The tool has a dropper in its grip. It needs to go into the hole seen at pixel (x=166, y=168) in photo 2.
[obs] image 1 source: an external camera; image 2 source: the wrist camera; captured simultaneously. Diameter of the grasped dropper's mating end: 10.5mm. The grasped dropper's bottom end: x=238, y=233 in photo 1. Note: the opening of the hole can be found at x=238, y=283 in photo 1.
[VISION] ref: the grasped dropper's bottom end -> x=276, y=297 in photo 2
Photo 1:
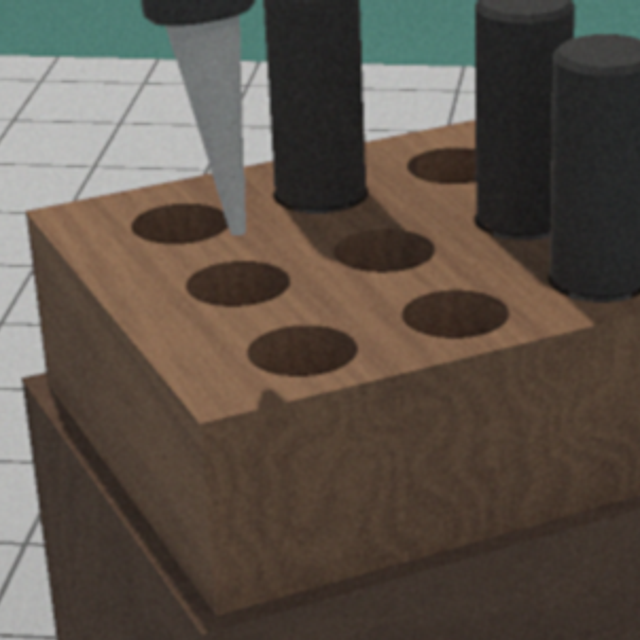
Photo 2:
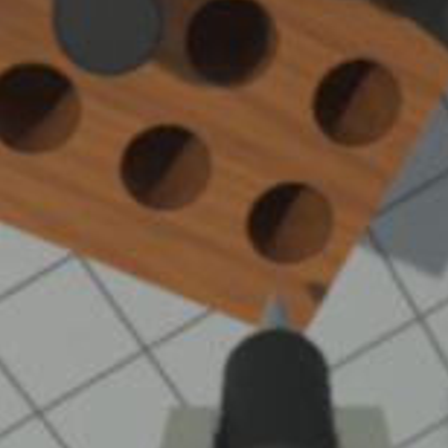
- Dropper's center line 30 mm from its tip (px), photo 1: x=203, y=24
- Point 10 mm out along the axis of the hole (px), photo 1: x=234, y=225
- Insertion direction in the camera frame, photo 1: [0.01, 0.84, 0.54]
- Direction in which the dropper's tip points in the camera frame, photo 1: [0.12, 0.90, 0.42]
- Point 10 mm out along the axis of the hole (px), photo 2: x=171, y=186
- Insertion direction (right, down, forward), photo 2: [-0.17, -0.37, 0.91]
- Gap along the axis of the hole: 20 mm
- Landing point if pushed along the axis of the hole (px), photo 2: x=258, y=254
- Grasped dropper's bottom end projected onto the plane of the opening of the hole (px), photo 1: x=247, y=354
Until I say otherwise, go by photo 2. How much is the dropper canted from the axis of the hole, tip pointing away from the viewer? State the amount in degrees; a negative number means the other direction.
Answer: 6
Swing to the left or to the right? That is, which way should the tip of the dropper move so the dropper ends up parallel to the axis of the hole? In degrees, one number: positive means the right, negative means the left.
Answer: -8
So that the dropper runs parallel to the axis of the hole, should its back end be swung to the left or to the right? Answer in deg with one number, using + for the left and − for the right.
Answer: -8
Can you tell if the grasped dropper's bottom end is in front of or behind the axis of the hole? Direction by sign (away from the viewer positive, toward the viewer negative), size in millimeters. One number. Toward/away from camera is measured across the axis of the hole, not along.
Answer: 22
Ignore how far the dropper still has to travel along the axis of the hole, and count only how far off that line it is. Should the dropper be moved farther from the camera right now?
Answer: No
